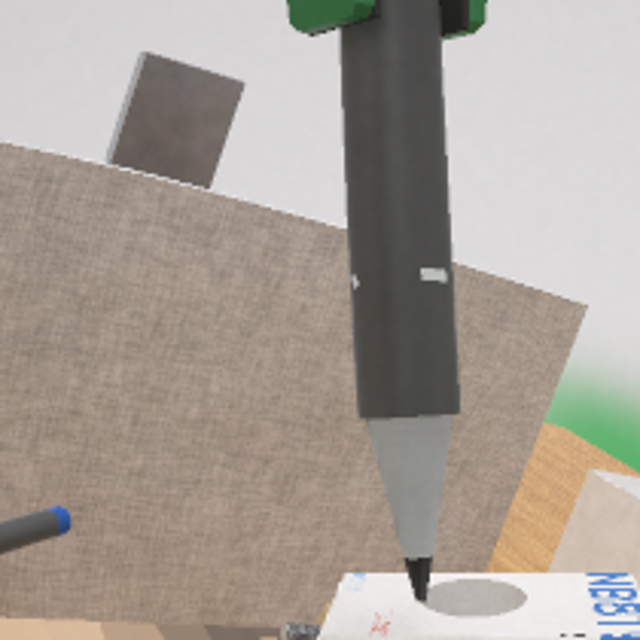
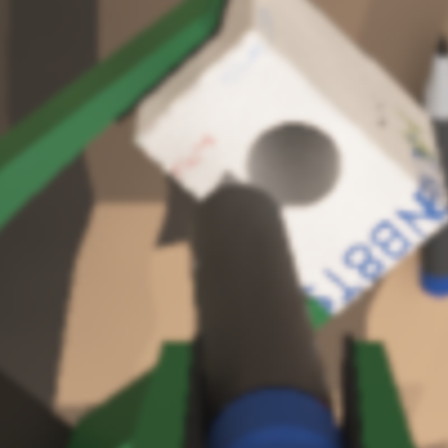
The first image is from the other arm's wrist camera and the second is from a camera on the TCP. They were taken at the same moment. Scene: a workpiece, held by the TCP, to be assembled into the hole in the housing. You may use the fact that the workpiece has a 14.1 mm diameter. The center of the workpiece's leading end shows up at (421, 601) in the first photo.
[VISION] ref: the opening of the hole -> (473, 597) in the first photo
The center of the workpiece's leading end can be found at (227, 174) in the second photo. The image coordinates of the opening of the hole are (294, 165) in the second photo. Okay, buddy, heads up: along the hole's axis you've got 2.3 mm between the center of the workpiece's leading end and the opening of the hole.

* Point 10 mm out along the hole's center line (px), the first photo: (473, 532)
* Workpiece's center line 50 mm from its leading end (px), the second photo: (248, 294)
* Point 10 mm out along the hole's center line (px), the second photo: (294, 194)
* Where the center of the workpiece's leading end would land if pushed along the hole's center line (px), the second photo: (228, 168)
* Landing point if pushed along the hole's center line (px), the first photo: (421, 616)

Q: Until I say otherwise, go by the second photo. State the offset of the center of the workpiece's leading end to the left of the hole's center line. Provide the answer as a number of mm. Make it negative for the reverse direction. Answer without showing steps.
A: 11

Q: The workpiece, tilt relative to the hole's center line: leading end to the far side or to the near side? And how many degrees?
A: Far side, 9°

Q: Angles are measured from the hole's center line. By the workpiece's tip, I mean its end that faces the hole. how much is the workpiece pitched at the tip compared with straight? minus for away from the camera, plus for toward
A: -9°

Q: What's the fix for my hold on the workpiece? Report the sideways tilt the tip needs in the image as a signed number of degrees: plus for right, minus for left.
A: 4°

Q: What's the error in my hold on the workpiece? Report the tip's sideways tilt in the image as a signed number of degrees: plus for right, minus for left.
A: -4°

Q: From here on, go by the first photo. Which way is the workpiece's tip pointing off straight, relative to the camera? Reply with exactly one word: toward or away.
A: toward

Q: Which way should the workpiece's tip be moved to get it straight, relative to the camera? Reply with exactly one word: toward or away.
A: away
